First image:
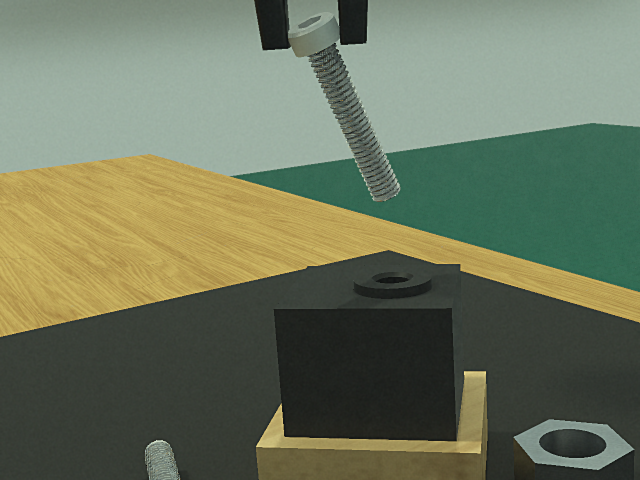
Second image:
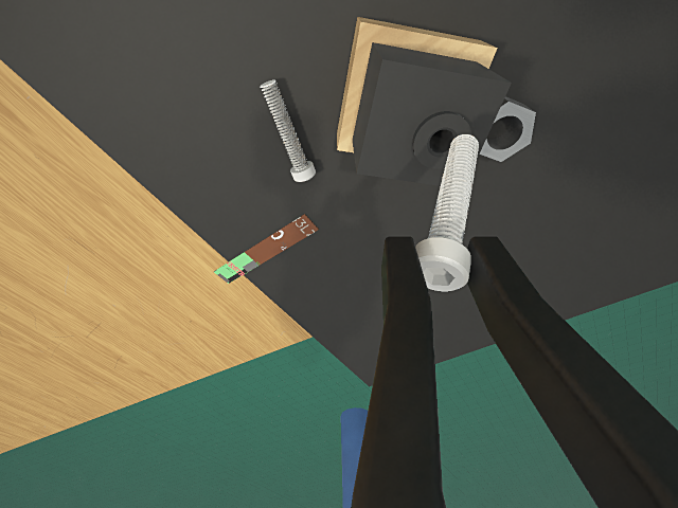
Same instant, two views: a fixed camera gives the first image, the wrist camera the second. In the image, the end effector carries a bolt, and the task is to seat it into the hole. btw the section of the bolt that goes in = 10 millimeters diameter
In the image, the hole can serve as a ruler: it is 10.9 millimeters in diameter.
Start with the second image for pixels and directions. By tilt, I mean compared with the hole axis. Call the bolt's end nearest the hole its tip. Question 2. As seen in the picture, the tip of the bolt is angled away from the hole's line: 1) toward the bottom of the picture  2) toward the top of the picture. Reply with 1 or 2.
2
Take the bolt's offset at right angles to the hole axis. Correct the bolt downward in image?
Yes
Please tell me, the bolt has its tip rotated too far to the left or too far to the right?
Too far to the right.
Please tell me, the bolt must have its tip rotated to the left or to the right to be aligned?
To the left.
